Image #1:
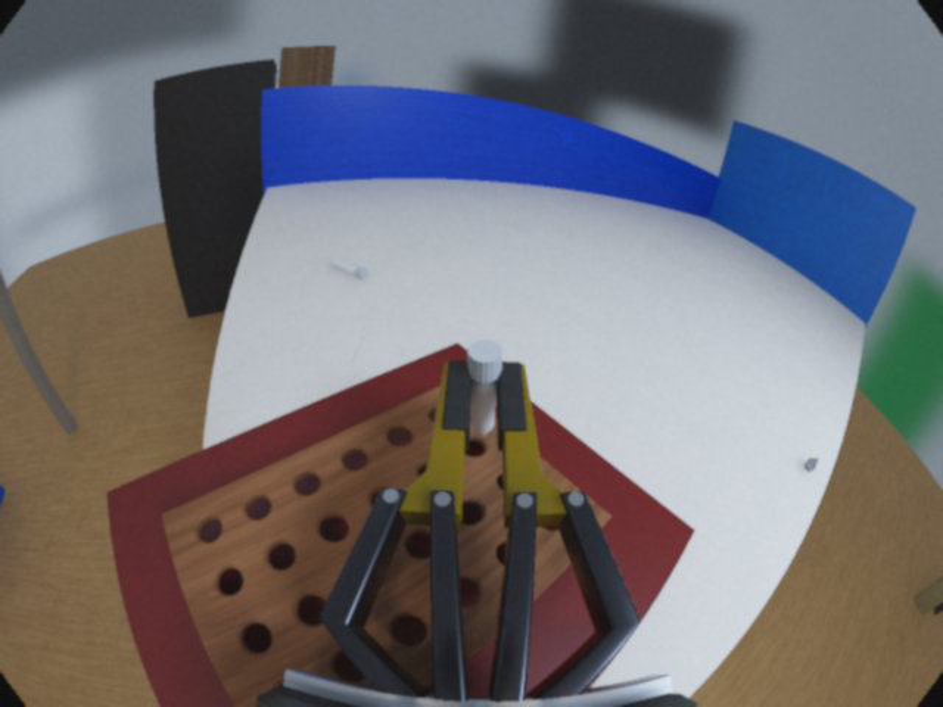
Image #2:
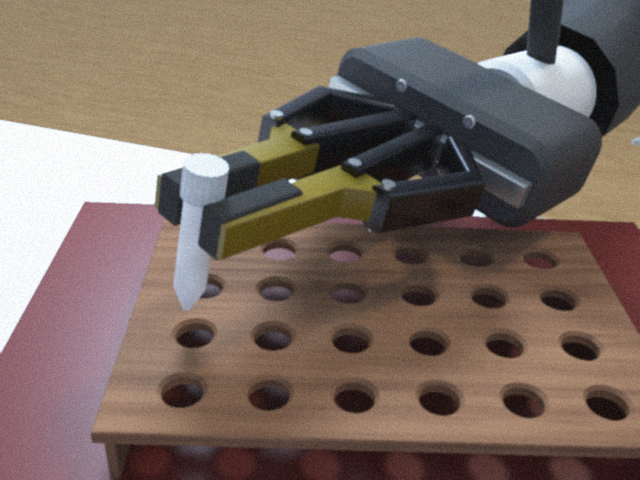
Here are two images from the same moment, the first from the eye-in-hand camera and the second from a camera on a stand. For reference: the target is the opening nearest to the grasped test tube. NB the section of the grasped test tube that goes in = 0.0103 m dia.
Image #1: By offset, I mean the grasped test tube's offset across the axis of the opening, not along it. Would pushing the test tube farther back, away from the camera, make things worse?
Yes

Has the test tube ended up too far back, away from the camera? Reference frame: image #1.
Yes

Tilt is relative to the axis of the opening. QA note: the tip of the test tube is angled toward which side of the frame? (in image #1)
Right

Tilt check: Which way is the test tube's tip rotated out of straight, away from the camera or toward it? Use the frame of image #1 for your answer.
The tip is rotated 6° away from the camera.

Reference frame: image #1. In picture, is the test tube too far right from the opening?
Yes

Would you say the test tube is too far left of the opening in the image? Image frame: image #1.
No

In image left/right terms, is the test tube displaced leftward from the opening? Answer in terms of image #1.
No
